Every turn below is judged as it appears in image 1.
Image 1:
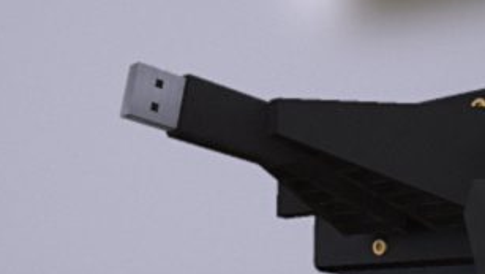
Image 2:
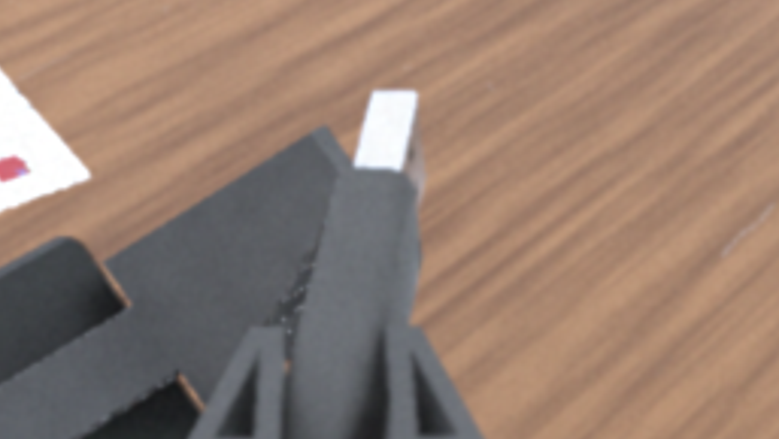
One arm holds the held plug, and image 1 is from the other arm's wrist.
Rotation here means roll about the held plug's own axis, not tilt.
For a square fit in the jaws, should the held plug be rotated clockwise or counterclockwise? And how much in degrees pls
counterclockwise, 7°
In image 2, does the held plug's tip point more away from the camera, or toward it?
away
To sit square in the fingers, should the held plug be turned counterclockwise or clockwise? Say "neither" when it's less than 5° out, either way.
counterclockwise
